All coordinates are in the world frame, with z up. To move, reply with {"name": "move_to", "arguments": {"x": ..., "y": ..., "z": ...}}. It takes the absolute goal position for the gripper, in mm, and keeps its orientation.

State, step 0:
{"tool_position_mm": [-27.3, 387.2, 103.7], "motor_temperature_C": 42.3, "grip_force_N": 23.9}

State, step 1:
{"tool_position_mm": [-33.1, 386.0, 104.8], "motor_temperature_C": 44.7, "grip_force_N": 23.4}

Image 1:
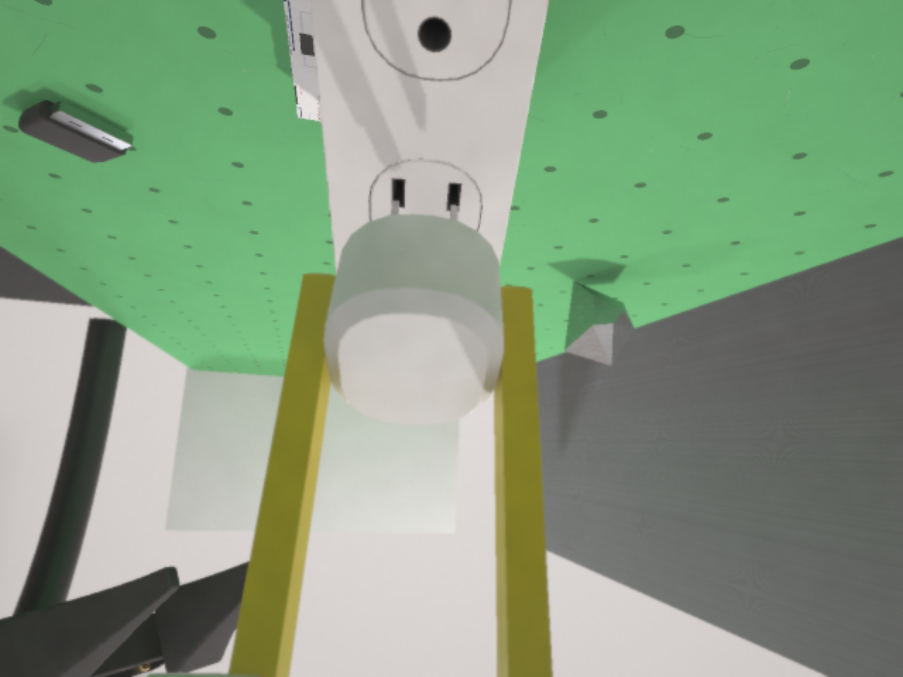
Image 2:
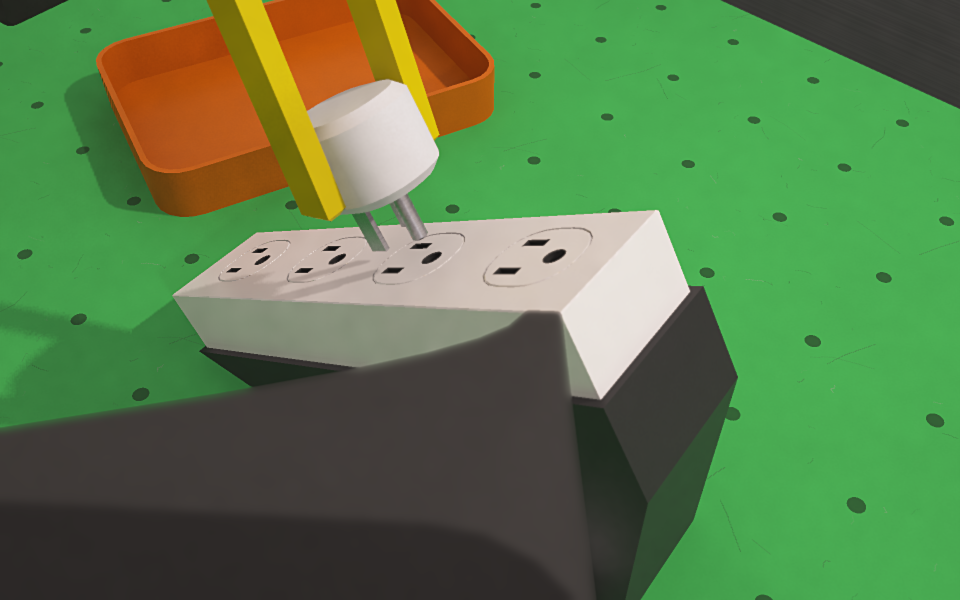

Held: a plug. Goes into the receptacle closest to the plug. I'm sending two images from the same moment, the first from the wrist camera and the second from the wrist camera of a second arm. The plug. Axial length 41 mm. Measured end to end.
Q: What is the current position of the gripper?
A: [-33.1, 386.0, 104.8]
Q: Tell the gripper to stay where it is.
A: {"name": "move_to", "arguments": {"x": -33.1, "y": 386.0, "z": 104.8}}
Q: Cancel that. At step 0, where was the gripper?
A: [-27.3, 387.2, 103.7]
